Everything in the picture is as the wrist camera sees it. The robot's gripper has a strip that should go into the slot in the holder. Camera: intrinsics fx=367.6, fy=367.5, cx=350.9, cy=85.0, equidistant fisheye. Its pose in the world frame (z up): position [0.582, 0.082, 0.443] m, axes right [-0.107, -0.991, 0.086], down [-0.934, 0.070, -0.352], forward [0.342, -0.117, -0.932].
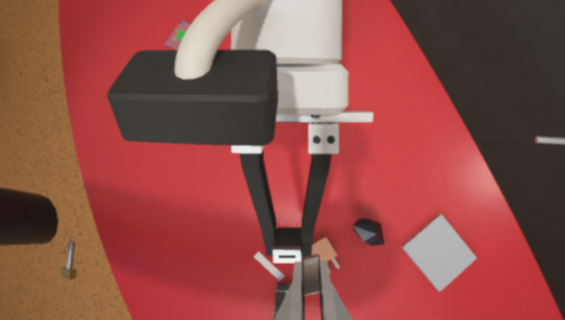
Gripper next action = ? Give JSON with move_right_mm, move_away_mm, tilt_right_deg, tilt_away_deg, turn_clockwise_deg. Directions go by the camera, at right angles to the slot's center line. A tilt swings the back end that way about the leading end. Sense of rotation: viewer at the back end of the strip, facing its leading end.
{"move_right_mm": -13.3, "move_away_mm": 1.5, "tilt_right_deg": 0, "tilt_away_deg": -3, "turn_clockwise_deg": 15}
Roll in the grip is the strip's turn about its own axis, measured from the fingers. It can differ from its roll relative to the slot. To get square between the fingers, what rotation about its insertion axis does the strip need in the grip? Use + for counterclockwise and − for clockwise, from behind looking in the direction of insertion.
-15°
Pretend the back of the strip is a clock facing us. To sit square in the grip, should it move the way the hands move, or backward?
It should move the way the hands move, 15°.
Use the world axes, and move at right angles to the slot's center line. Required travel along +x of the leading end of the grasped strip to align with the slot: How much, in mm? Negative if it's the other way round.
0.6
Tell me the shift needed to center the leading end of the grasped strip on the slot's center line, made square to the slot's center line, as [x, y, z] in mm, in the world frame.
[0.6, 13.4, 0.2]
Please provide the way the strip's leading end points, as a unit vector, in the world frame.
[0.36, 0.00, -0.93]
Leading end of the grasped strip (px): (310, 256)
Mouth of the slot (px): (287, 256)
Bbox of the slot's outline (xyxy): [278, 255, 295, 258]
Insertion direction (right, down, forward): [-0.11, 0.04, 0.99]
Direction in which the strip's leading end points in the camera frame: [-0.12, -0.01, 0.99]
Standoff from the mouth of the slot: 0.2 mm
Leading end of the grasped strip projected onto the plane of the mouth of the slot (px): (310, 255)
